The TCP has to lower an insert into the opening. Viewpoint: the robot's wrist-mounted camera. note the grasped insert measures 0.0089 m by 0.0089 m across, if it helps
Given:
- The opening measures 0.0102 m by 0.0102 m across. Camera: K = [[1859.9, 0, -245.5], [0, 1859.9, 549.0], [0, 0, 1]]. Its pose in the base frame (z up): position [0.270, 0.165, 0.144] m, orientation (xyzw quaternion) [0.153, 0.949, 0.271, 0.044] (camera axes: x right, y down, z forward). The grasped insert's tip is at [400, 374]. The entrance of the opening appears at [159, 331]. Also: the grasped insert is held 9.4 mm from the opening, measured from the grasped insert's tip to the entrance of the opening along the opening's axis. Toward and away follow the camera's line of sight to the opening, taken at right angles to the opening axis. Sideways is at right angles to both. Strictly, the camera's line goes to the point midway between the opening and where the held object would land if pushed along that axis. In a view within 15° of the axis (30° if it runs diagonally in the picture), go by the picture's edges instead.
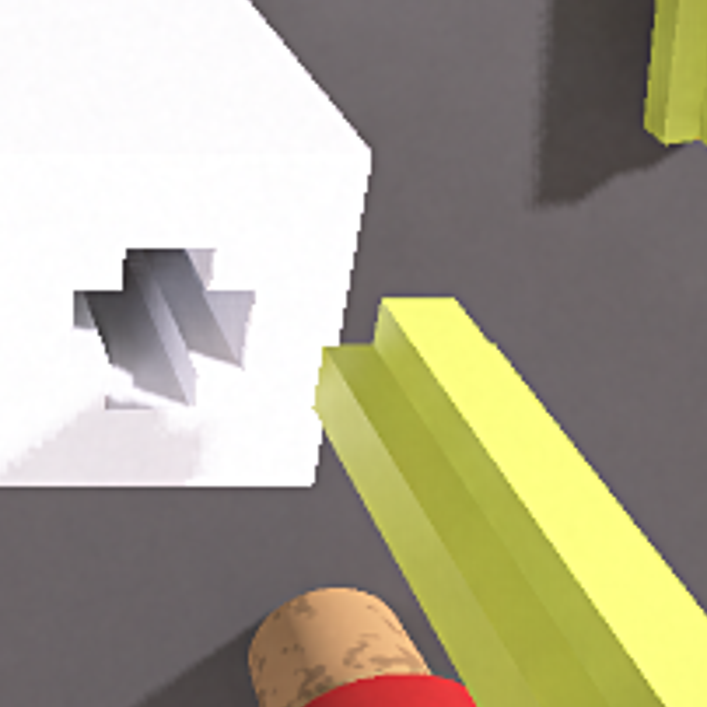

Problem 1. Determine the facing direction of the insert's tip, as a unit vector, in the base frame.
[0.00, 0.00, -1.00]
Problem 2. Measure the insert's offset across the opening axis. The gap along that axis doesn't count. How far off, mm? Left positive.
-10.2 mm
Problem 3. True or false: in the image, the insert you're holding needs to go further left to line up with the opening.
True
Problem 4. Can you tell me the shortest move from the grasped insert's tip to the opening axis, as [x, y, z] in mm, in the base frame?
[10.9, -1.5, 0.0]
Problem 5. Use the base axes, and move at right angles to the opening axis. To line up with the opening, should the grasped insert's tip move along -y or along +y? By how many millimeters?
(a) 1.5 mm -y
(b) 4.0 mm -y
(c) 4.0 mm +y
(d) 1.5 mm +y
a
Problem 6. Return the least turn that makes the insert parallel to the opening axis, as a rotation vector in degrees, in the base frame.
[0, 0, 0]
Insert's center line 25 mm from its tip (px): [577, 642]
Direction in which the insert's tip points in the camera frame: [0.00, -0.53, 0.85]
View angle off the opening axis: 28°
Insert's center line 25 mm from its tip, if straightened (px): [577, 643]
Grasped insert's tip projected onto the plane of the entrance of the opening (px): [351, 300]
